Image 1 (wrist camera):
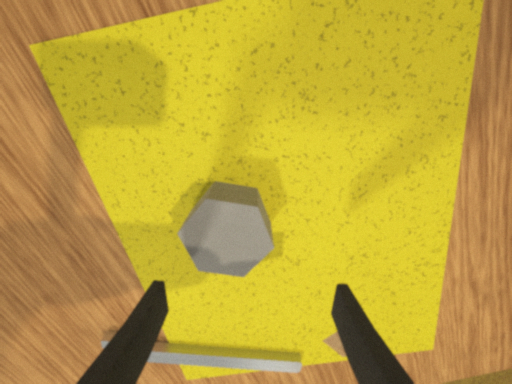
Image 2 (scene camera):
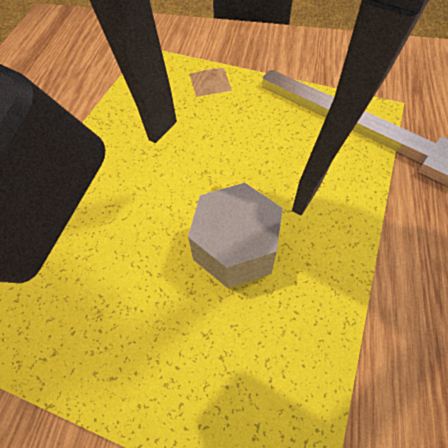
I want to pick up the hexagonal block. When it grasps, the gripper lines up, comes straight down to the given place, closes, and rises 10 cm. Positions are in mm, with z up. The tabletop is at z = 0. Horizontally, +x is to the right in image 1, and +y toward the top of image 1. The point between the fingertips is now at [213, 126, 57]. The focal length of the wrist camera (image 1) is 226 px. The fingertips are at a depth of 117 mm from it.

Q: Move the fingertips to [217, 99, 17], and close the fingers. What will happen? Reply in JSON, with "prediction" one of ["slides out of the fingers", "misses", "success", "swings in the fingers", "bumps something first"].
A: {"prediction": "misses"}

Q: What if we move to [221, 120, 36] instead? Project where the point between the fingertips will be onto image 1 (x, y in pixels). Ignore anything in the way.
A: [264, 278]

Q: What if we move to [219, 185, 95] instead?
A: [269, 242]

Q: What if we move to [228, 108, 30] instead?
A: [274, 285]
